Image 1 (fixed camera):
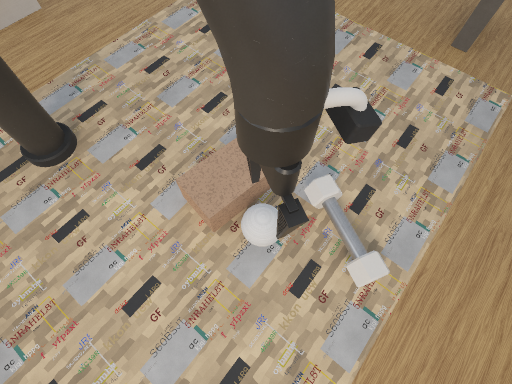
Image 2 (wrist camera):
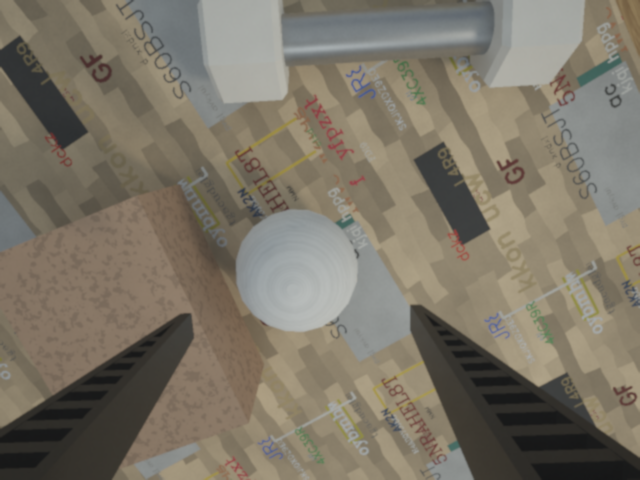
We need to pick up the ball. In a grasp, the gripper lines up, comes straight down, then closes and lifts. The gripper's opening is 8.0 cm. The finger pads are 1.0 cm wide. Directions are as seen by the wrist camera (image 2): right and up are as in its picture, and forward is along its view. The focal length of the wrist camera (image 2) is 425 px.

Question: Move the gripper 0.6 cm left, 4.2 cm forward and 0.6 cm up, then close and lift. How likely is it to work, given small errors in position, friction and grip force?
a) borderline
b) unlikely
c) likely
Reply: b

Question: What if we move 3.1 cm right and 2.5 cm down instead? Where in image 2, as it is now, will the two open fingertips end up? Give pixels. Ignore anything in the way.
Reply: (277, 393) and (494, 386)

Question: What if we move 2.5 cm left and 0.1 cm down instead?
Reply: (124, 328) and (341, 320)
